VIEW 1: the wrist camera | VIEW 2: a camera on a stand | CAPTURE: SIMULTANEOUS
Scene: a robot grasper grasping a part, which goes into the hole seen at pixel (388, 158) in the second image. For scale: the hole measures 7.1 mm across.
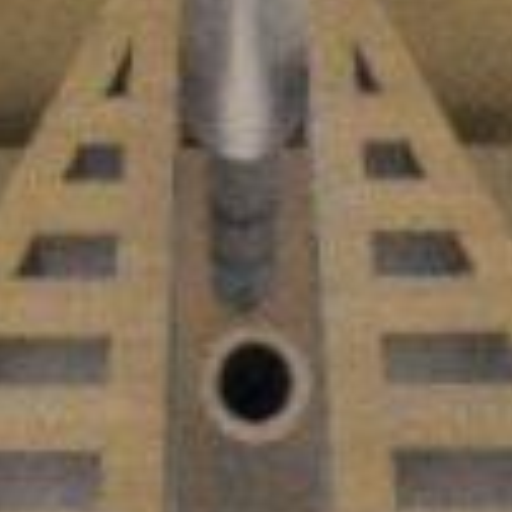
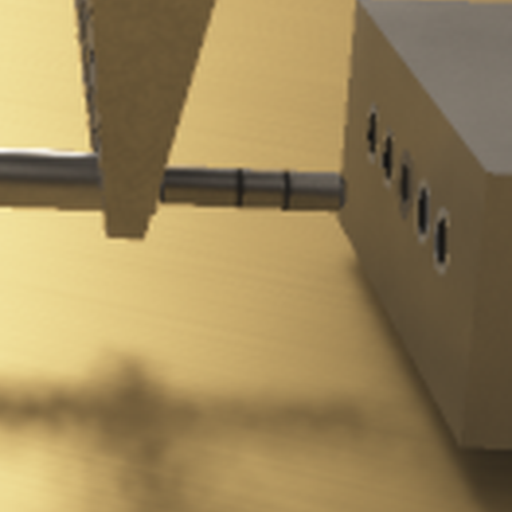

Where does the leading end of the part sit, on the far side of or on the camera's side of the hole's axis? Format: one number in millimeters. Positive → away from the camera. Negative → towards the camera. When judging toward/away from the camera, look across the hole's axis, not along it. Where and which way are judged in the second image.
+0.8
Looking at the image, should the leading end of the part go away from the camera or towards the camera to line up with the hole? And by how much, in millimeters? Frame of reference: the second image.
towards, 0.8 mm
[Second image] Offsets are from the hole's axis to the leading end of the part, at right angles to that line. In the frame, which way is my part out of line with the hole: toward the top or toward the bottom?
bottom
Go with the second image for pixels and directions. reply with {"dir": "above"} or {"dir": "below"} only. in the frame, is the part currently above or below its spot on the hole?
{"dir": "below"}
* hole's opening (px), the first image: (254, 382)
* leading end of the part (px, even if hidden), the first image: (242, 281)
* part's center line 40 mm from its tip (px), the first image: (242, 26)
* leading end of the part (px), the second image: (343, 192)
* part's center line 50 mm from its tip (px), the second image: (32, 179)
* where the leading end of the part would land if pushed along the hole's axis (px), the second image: (386, 194)
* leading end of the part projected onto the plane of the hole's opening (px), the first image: (243, 316)
